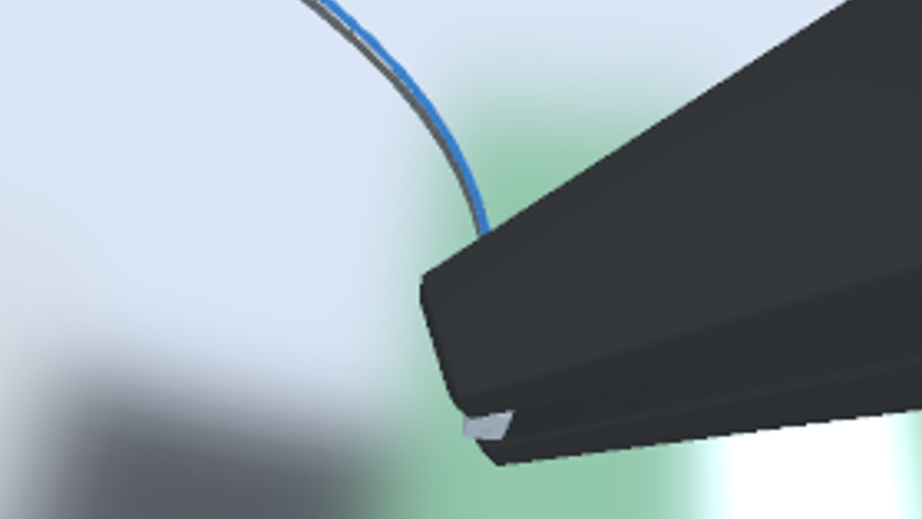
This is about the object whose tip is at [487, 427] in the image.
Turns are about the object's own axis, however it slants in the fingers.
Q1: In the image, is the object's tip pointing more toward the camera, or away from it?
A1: toward
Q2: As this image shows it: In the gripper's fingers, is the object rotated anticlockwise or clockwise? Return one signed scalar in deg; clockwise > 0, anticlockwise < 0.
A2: 20.8
